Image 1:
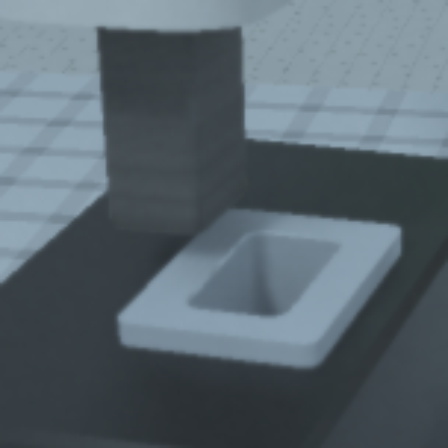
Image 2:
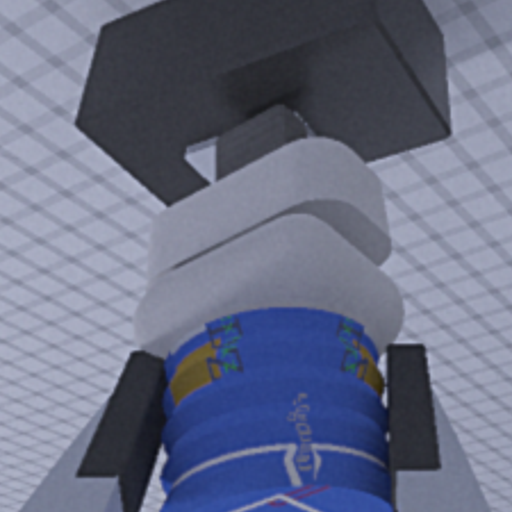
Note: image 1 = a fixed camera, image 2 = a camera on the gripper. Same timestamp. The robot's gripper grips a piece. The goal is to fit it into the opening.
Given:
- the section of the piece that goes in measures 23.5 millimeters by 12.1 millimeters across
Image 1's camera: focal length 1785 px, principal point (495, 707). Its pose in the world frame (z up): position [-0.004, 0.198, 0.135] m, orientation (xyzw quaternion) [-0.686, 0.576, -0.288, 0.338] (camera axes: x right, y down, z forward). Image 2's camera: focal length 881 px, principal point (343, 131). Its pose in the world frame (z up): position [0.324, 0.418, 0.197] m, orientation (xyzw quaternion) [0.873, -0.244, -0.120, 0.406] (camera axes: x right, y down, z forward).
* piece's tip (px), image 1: (181, 210)
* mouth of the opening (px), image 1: (266, 271)
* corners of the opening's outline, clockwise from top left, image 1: (252, 229), (344, 239), (281, 317), (182, 305)
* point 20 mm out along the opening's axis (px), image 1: (253, 111)
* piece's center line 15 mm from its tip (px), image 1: (175, 89)
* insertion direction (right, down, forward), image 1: [-0.01, 0.80, 0.61]
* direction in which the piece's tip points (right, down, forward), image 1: [-0.04, 0.87, 0.50]
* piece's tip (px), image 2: (260, 132)
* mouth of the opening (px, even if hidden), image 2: (260, 163)
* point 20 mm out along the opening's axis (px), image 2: (255, 221)
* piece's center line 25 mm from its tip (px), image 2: (264, 205)
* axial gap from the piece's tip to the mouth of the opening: 3 mm
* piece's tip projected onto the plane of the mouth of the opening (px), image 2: (261, 124)
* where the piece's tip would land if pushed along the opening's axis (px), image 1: (183, 231)
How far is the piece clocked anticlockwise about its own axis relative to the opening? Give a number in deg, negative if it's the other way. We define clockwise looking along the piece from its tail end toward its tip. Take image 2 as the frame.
6
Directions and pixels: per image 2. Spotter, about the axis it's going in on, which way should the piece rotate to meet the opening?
Clockwise
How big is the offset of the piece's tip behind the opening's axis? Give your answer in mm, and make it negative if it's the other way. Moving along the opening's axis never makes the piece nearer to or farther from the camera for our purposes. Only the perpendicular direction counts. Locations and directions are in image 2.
-17
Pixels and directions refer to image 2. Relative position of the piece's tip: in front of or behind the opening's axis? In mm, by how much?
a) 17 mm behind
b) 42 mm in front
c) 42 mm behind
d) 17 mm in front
d
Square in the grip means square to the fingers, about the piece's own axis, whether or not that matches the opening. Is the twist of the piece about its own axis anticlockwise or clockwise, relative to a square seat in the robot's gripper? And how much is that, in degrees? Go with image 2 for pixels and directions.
31 degrees anticlockwise
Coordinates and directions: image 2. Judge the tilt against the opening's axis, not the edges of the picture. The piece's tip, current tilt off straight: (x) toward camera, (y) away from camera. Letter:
y
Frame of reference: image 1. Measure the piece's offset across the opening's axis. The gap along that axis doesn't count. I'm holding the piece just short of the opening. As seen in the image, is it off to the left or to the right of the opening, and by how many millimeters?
To the left, 10 mm
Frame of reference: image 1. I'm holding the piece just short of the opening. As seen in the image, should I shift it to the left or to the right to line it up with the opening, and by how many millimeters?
To the right, 10 mm
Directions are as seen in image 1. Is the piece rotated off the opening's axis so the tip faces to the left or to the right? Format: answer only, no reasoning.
left
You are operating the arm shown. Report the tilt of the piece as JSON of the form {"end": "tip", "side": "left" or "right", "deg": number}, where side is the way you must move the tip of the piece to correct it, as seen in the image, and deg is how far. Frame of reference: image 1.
{"end": "tip", "side": "right", "deg": 3}
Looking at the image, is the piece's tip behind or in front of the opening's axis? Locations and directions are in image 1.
behind
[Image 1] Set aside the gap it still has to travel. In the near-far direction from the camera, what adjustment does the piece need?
Move it nearer the camera.
